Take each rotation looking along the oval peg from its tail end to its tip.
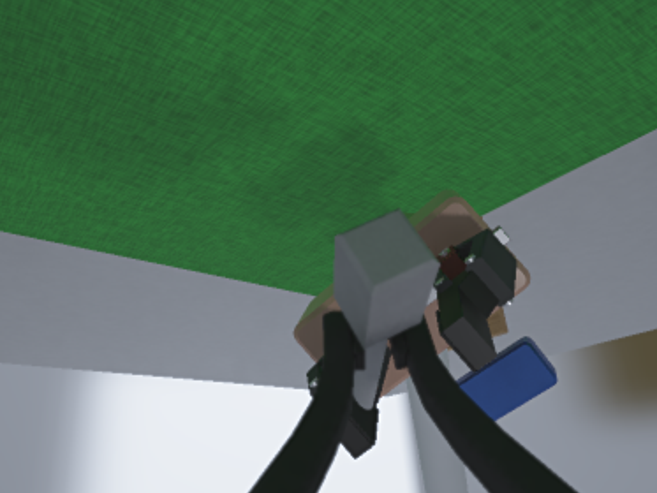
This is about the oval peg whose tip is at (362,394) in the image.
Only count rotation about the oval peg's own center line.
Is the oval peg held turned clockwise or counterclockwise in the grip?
Counterclockwise
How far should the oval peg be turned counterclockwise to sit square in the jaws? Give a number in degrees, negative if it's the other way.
-25
